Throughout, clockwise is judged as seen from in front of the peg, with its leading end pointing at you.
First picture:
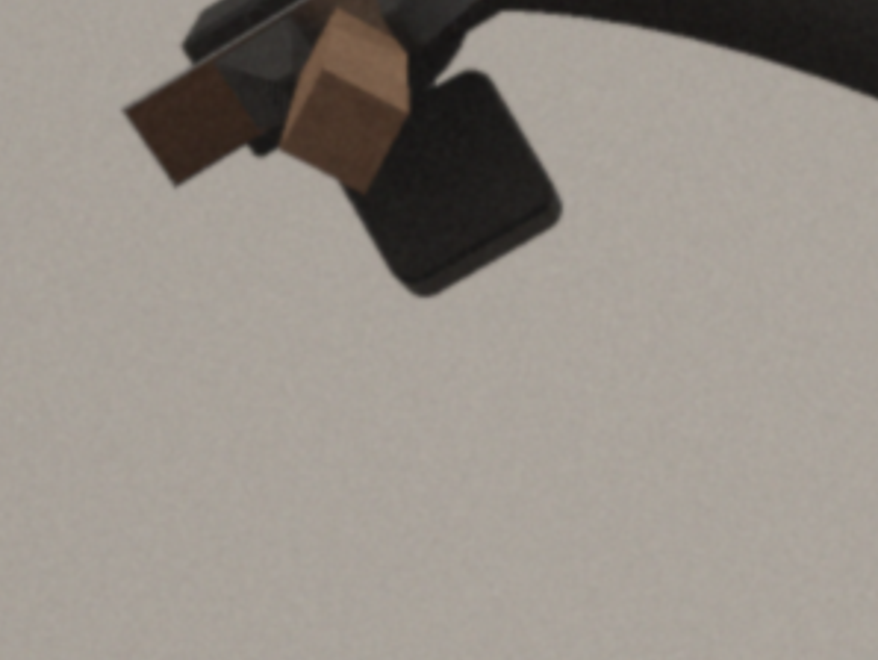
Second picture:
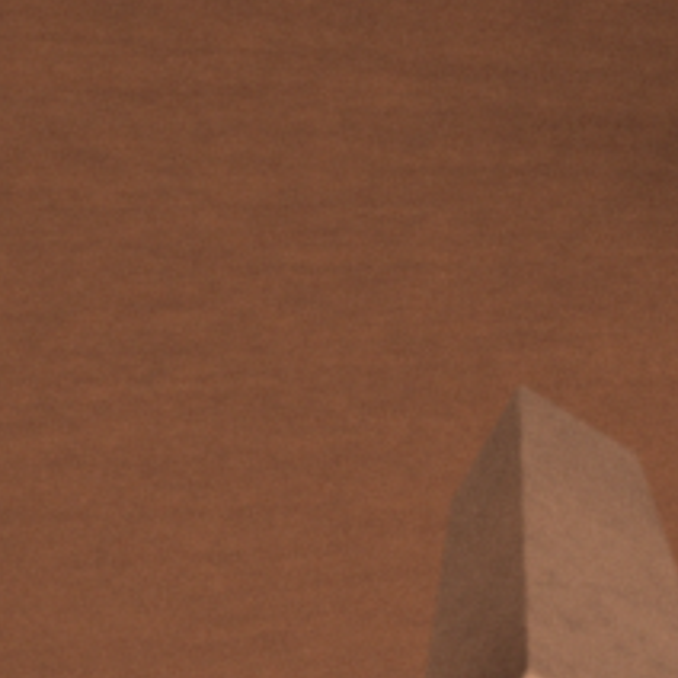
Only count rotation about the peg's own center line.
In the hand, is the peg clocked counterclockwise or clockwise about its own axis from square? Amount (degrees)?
counterclockwise, 29.7°
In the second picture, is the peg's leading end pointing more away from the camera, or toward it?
away
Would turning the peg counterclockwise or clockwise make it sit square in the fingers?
clockwise
